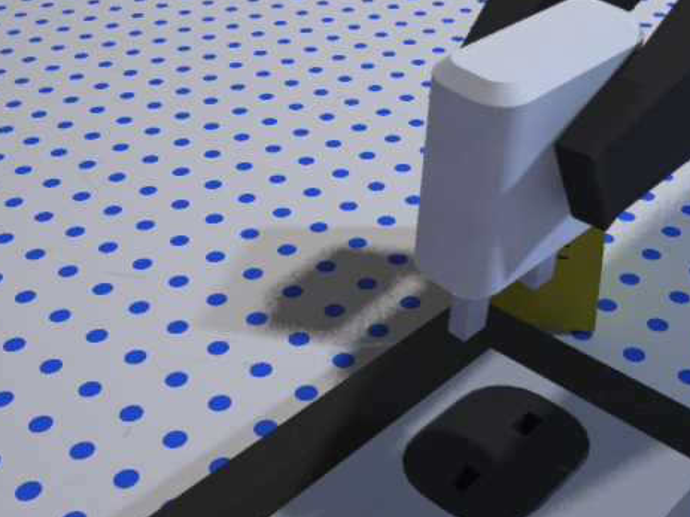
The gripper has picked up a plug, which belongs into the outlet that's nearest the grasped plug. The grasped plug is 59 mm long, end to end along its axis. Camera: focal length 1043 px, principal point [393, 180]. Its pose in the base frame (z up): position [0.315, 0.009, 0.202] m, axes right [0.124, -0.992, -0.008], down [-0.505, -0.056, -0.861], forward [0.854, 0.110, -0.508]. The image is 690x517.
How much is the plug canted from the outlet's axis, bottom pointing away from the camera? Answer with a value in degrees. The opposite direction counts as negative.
3
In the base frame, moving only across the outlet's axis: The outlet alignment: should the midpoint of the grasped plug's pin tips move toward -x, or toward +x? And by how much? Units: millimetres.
-x, 1 mm
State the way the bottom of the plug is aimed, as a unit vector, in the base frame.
[0.06, 0.08, -1.00]
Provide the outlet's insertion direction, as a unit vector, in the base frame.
[0.00, 0.00, -1.00]
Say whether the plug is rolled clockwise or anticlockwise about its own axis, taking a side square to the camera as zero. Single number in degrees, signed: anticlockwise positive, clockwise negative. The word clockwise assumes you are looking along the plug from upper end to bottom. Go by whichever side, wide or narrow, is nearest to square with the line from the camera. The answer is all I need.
-32
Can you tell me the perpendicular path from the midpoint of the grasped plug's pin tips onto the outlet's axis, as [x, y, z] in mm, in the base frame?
[-0.6, -0.6, 0.0]
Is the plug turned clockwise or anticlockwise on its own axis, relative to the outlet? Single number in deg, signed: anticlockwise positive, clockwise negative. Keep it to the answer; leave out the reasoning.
0
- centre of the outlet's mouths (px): [496, 449]
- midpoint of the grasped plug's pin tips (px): [501, 304]
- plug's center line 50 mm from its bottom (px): [538, 84]
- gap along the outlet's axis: 39 mm
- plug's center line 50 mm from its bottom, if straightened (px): [514, 74]
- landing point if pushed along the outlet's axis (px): [493, 447]
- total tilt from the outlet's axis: 6 degrees
